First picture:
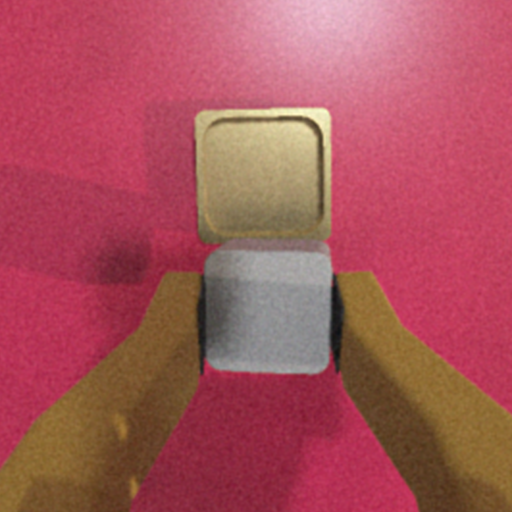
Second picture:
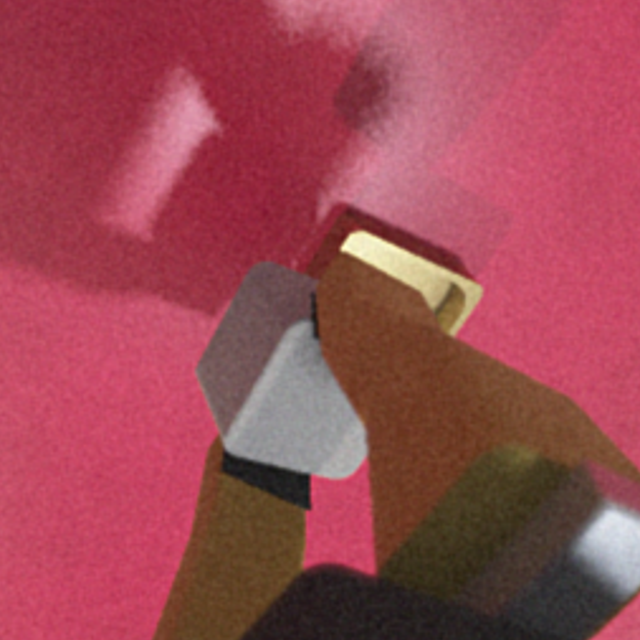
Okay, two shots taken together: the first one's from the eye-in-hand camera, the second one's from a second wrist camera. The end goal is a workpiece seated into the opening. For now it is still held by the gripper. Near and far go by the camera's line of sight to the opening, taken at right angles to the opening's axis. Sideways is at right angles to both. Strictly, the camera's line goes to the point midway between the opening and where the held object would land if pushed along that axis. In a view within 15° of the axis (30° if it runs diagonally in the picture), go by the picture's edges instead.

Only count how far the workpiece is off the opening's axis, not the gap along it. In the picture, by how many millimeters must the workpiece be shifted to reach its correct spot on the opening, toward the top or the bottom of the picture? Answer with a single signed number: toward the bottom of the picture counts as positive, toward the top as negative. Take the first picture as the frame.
-30.3 mm

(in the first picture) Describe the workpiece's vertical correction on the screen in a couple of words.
Move it up

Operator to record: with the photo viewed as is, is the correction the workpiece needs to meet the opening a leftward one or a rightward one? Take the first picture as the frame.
Leftward

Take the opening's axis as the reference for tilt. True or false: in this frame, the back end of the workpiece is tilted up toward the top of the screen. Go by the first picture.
True

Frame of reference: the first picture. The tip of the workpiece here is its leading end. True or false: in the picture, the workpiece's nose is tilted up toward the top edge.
False

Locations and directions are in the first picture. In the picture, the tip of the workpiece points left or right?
right

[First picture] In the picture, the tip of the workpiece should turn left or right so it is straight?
left
